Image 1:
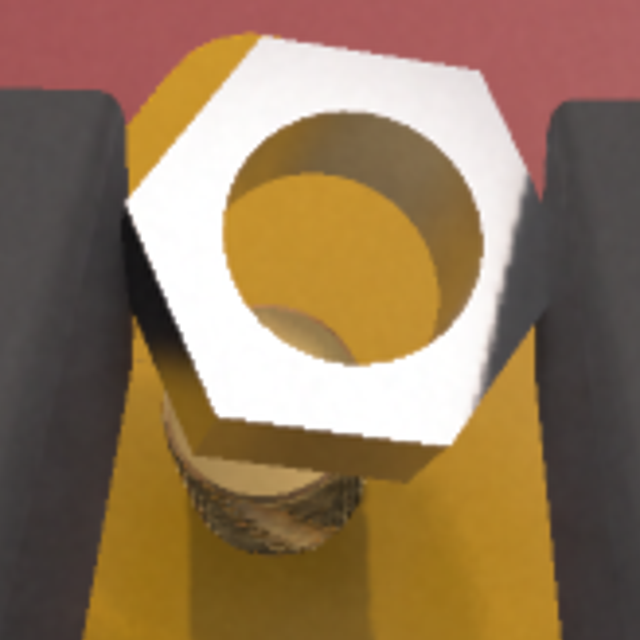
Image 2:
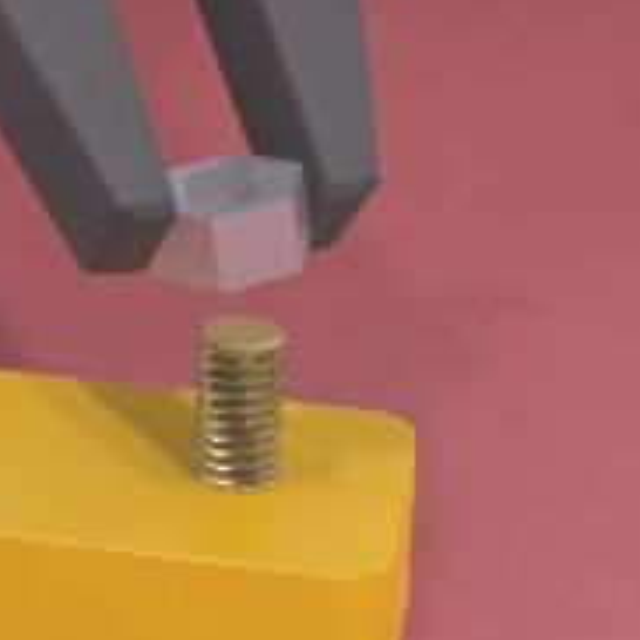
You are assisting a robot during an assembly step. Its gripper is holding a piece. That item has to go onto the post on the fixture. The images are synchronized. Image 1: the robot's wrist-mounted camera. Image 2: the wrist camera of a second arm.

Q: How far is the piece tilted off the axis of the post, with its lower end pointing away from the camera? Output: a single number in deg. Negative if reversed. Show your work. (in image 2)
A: Lower end at (234, 257)
10 mm back along its center line: (224, 186)
If it were straight, that would be at (236, 183)
The difference has a component of 2.0 px toward the camera
At about 2.32 px/mm, that's 2.0 / 2.32 = 0.9 mm
Its rear end leans asin(0.9 / 10) = 5° that way, so its lower end points away from the camera
Answer: 5
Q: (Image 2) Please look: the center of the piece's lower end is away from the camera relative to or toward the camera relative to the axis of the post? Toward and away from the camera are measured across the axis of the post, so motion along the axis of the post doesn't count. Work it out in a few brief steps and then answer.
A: Image 2: lower end at (234, 257), post at (241, 330)
Image 1: lower end at (318, 290), post at (264, 400)
Let g be the gap along the axis, d the offset away from image 2's camera, and s the offset to the right in image 2
s ≈ -1.3 mm
In image 2 it looks 9.1 mm out along the axis: 0.94 g + 0.35 d = 9.1
In image 1 it looks 5.2 mm out along the axis: 0.22 g - 0.76 d + 0.61 s = 5.2
Solving: g = 11.4 mm, d = -4.6 mm
Answer: Toward
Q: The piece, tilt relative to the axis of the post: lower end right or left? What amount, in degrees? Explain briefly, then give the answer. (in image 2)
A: Lower end at (234, 257)
10 mm back along its center line: (224, 186)
If it were straight, that would be at (236, 183)
The difference has a component of 12.5 px left
At about 7.71 px/mm, that's 12.5 / 7.71 = 1.6 mm
Its rear end leans asin(1.6 / 10) = 9° that way, so its lower end points right
Answer: 9° right
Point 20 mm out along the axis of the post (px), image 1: (248, 310)
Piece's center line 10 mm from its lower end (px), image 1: (353, 237)
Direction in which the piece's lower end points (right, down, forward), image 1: [-0.20, 0.34, 0.92]
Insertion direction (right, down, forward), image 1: [-0.02, 0.35, 0.94]
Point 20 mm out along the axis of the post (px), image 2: (246, 184)
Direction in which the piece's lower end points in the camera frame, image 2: [0.15, 0.97, 0.21]
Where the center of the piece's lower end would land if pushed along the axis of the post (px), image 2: (231, 342)
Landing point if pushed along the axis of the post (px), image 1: (321, 343)
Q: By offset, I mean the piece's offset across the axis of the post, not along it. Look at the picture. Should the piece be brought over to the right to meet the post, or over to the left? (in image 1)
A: left
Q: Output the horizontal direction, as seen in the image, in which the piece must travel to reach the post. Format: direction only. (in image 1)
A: left
